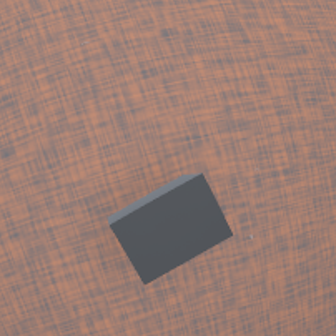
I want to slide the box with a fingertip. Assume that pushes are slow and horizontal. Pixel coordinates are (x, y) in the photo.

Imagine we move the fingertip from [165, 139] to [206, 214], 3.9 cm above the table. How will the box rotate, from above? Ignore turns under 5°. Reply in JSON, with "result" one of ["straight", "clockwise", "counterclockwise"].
{"result": "clockwise"}
